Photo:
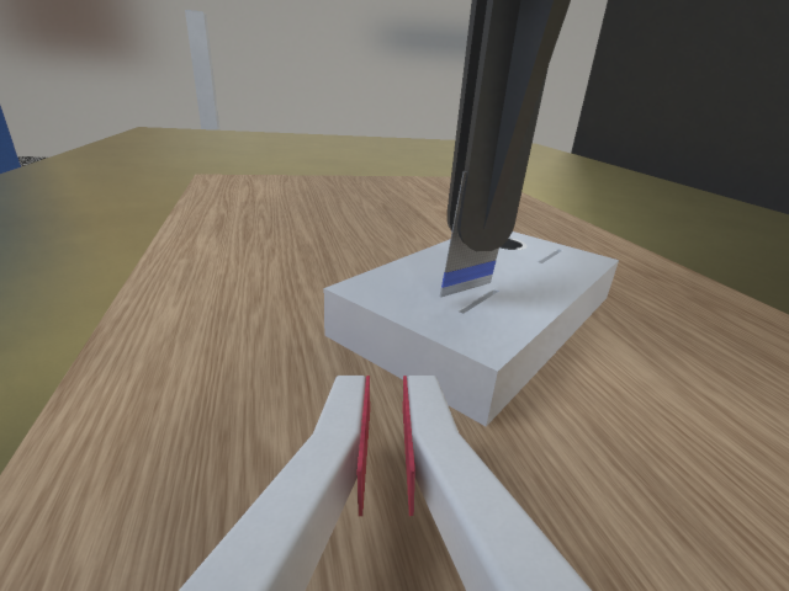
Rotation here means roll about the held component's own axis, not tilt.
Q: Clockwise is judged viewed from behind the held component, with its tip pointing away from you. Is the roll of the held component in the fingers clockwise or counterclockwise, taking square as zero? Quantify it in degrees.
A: 21° counterclockwise
